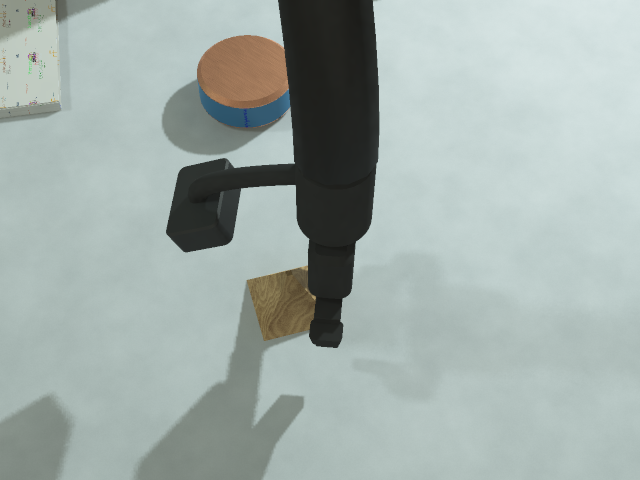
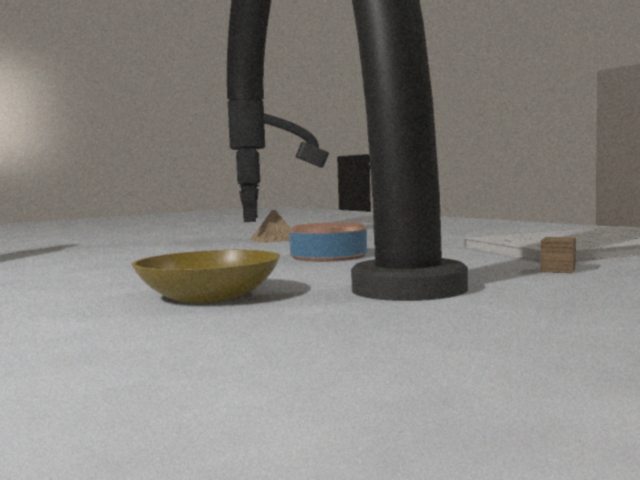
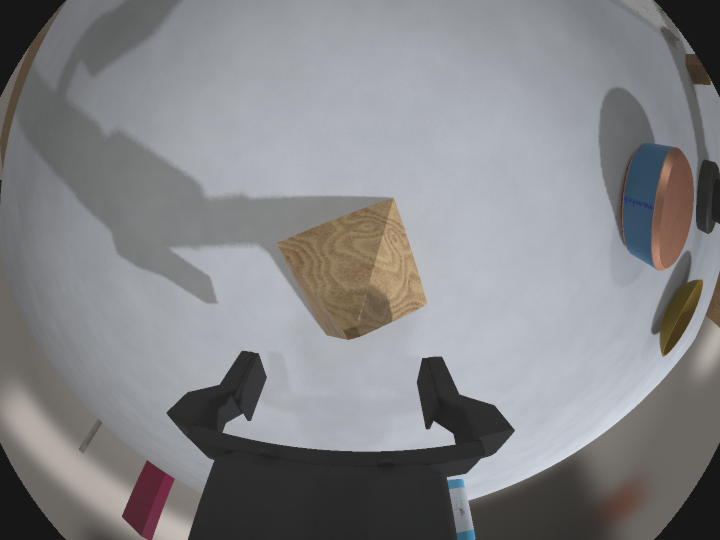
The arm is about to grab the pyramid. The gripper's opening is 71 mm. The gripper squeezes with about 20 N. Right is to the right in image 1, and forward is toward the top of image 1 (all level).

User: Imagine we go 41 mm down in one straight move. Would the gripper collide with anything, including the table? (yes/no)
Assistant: yes
